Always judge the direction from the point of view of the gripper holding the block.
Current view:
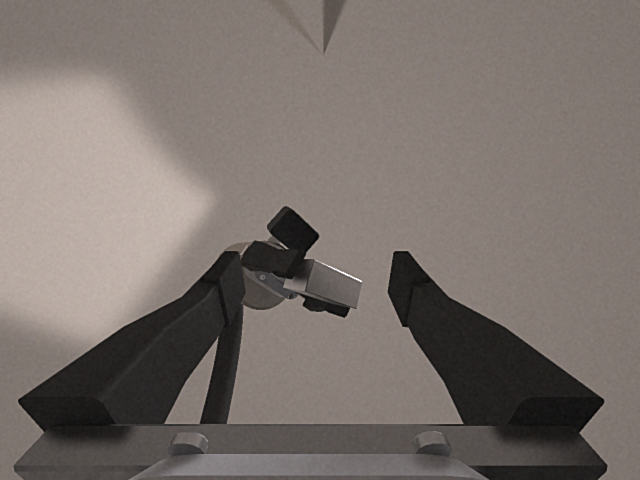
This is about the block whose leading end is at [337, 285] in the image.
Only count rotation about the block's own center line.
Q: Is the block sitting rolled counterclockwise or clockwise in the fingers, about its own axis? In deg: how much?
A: 13° clockwise
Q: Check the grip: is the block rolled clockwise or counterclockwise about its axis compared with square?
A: clockwise
